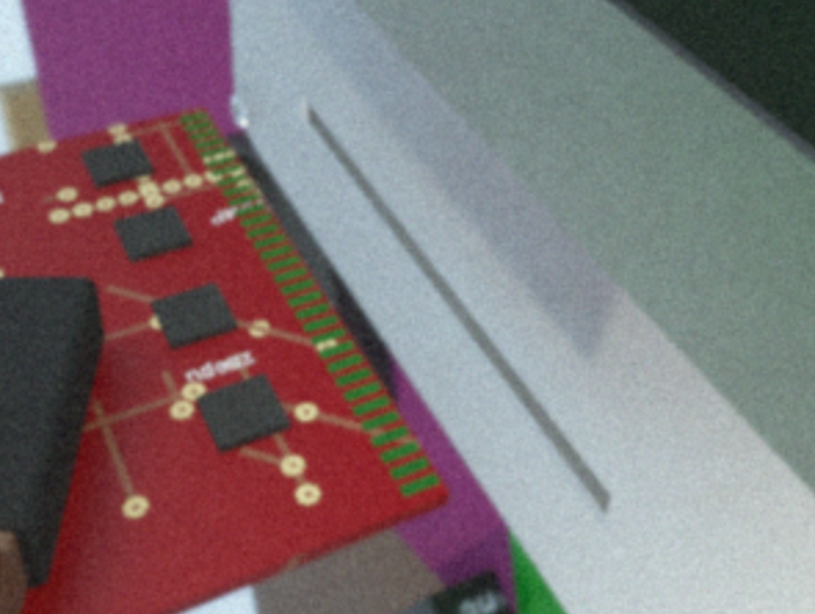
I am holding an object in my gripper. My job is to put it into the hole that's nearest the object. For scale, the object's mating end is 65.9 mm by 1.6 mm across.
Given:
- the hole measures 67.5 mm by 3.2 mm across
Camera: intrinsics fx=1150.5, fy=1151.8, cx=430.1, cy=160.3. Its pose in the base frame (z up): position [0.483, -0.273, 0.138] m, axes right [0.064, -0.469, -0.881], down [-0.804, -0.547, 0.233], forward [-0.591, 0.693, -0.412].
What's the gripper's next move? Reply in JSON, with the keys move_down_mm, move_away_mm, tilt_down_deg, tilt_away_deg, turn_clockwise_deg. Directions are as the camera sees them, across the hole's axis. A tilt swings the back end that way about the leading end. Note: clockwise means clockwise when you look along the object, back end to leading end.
{"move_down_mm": 4.0, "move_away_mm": -4.4, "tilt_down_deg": -1, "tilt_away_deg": -1, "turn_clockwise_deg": 0}
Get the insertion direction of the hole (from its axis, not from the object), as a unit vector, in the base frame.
[0.00, 0.00, -1.00]
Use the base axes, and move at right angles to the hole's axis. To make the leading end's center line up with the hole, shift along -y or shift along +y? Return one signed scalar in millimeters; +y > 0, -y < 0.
-6
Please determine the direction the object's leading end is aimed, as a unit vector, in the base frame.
[0.02, 0.00, -1.00]
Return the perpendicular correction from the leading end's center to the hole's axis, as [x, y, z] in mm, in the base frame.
[0.3, -6.0, 0.0]
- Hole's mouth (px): (425, 271)
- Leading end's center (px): (305, 268)
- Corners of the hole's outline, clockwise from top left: (303, 100), (606, 495), (600, 518), (303, 121)
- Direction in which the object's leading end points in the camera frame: [0.88, -0.24, 0.40]
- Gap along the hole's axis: 11 mm
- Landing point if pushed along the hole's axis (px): (400, 241)
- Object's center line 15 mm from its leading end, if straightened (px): (170, 308)
